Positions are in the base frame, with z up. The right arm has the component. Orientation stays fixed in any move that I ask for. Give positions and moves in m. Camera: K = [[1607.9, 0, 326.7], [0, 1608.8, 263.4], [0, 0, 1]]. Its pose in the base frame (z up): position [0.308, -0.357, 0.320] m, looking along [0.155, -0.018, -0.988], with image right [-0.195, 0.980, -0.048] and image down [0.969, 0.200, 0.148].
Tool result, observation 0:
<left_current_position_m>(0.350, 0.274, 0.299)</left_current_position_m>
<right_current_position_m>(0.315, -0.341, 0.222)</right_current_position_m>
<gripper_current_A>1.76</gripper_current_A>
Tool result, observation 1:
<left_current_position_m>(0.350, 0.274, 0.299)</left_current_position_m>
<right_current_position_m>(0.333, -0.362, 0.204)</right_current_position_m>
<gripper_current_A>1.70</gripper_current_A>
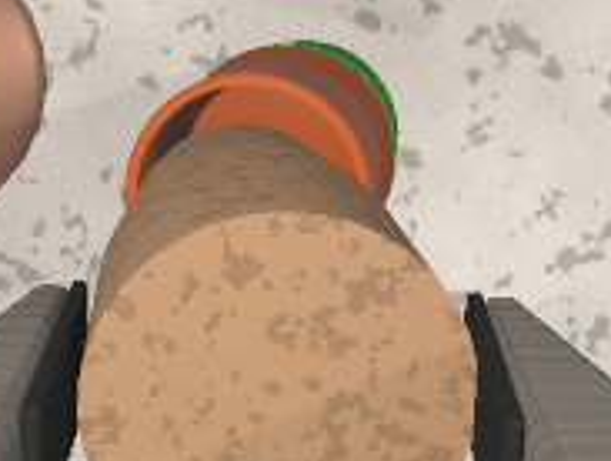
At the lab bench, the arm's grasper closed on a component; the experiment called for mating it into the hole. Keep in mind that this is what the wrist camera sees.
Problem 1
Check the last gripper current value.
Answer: 1.70 A
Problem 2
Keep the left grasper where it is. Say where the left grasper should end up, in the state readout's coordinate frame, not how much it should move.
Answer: (0.350, 0.274, 0.299)
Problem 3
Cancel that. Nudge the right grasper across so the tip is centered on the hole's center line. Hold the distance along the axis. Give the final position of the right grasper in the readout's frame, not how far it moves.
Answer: (0.335, -0.365, 0.204)
